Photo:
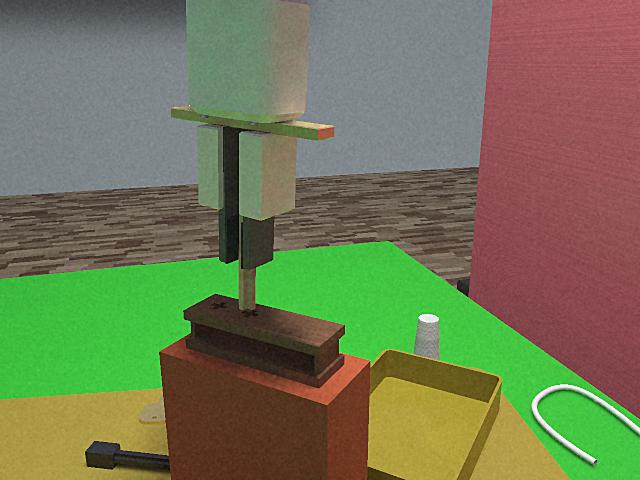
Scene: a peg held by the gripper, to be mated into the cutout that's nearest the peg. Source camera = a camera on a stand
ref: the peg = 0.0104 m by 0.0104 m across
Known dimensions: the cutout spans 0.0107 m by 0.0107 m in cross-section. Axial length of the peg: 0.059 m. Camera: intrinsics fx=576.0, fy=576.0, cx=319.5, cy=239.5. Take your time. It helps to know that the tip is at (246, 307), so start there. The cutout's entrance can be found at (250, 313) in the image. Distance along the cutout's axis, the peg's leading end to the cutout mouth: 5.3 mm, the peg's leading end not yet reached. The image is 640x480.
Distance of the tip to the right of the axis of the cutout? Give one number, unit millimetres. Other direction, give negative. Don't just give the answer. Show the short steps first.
Tip at (246, 307), cutout at (250, 313)
Gap along the axis ≈ 5.3 mm
Pushed straight in, it lands at (247, 315)
Its miss has a component of 2.8 px left
Scale that way ≈ 1.67 px/mm
Offset = 2.8 / 1.67 = 1.7 mm
Final answer: -1.7
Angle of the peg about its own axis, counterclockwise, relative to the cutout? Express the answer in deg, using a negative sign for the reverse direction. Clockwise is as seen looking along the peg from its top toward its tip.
-5
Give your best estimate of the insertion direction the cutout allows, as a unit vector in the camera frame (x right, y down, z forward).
[0.00, 0.95, 0.30]
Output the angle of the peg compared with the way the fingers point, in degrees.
0
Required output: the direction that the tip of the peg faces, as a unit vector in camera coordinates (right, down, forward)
[-0.05, 0.95, 0.32]
